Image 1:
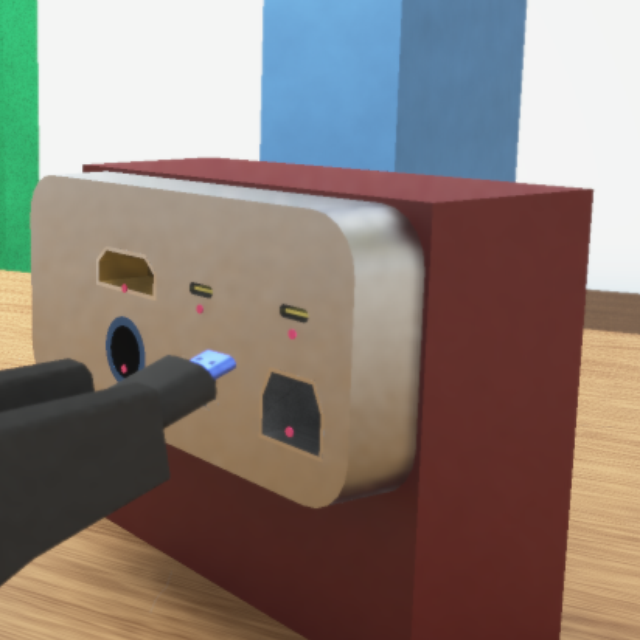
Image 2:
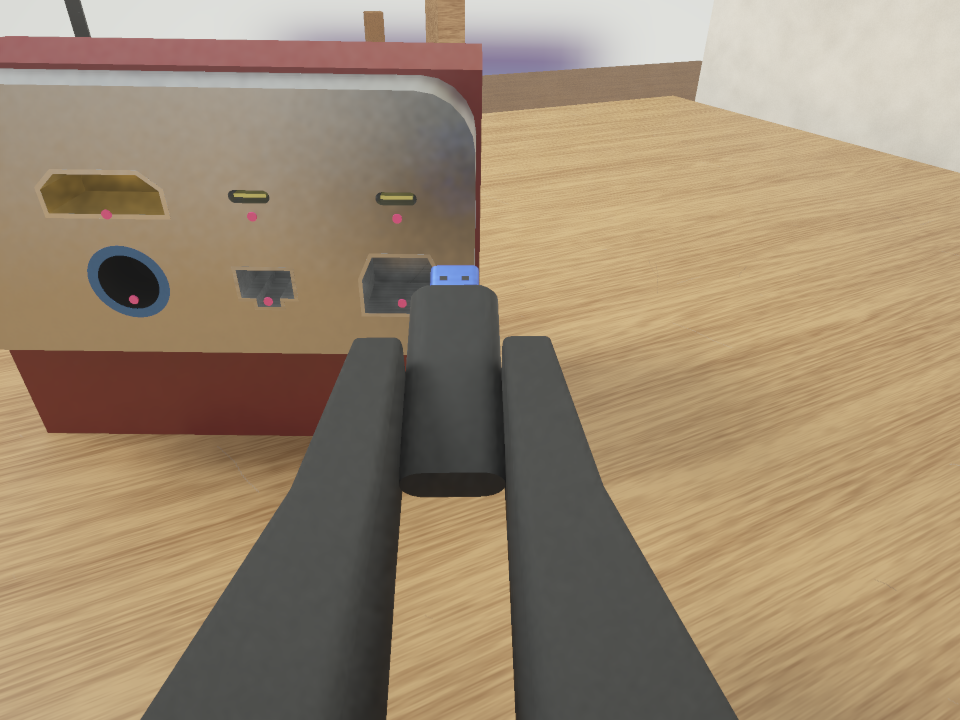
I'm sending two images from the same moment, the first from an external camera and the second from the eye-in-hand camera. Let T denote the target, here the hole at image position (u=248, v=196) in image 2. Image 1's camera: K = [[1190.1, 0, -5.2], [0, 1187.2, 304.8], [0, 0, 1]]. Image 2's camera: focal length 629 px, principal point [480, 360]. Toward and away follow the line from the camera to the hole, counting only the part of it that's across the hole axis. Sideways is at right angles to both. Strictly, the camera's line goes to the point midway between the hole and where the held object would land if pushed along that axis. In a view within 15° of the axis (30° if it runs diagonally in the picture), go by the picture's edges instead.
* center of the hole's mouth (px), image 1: [200, 290]
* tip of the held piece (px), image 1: [221, 358]
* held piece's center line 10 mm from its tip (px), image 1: [178, 383]
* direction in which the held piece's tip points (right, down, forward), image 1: [0.83, -0.42, 0.37]
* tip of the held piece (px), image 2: [454, 269]
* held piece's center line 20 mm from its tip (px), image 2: [453, 360]
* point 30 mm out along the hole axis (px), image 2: [192, 256]
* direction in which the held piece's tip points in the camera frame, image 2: [-0.02, -0.79, 0.61]
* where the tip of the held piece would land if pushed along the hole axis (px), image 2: [459, 214]
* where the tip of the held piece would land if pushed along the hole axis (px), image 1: [339, 341]
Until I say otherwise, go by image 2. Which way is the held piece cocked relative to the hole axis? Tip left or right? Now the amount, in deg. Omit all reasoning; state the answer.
10.3 degrees left
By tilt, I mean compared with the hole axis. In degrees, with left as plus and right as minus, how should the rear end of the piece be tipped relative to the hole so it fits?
+10.3°
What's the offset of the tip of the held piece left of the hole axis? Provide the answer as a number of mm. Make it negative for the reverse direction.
-39
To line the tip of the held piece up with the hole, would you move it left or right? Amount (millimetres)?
39 mm left
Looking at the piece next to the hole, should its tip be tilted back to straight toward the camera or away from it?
Its tip should be tilted back away from the camera.
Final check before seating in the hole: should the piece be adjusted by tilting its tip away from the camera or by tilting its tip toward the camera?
It should be adjusted by tilting its tip 16.0° away from the camera.
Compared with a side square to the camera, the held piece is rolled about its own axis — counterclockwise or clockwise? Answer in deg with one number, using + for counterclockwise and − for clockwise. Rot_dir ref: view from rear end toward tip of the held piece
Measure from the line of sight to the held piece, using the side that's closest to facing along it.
2.1
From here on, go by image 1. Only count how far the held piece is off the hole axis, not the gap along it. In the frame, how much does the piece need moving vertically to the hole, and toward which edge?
14 mm, toward the top edge
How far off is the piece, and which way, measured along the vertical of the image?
14 mm toward the bottom
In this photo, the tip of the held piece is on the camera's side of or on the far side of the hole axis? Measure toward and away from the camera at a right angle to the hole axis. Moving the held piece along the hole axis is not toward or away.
camera's side
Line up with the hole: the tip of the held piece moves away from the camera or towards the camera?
away
